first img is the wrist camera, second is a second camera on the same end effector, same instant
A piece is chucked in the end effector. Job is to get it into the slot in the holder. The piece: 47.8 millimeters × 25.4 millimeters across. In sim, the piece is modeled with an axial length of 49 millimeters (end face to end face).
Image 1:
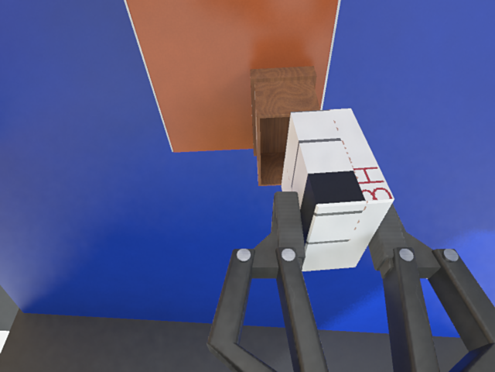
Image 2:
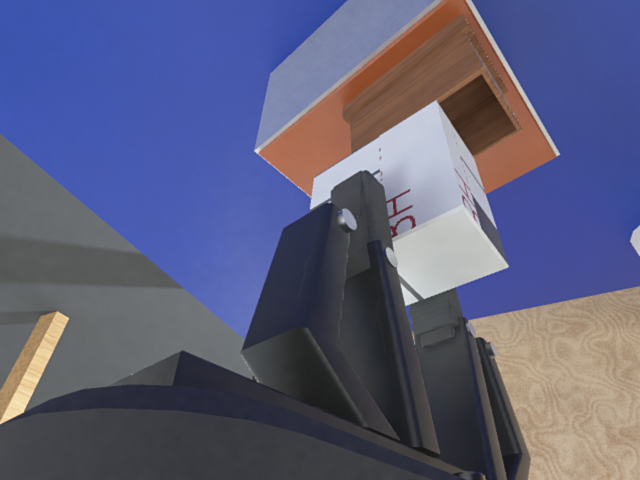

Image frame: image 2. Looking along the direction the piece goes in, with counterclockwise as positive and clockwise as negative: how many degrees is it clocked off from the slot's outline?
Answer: -2°
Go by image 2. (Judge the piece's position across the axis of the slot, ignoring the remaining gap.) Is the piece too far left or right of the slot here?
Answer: left
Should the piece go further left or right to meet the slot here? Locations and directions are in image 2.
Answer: right
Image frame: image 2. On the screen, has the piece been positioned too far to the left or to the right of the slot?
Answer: It has been positioned too far to the left.
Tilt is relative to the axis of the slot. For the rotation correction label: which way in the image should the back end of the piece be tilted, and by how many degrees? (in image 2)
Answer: Right, 2°
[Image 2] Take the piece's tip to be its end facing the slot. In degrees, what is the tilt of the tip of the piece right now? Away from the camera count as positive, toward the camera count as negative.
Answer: +3°
